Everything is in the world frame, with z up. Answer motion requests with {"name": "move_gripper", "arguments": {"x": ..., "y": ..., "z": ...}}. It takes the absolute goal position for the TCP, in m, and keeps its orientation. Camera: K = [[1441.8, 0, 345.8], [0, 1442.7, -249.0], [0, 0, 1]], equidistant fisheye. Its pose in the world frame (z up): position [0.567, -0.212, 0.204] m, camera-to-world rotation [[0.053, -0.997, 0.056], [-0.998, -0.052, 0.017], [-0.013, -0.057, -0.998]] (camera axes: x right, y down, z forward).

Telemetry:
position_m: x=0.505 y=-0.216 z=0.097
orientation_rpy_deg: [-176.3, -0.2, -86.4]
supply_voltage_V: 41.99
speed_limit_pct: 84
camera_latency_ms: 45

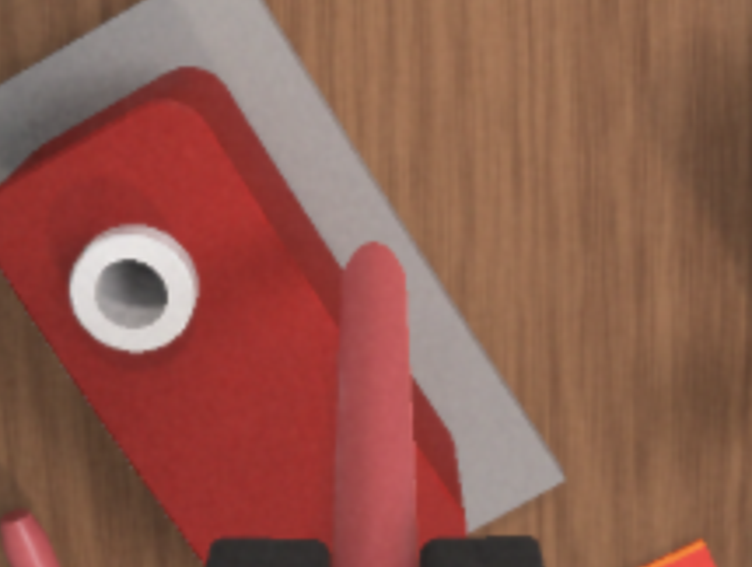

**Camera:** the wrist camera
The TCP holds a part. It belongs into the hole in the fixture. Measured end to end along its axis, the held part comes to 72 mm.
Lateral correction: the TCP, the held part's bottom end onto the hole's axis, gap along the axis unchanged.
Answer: {"name": "move_gripper", "arguments": {"x": 0.496, "y": -0.187, "z": 0.097}}
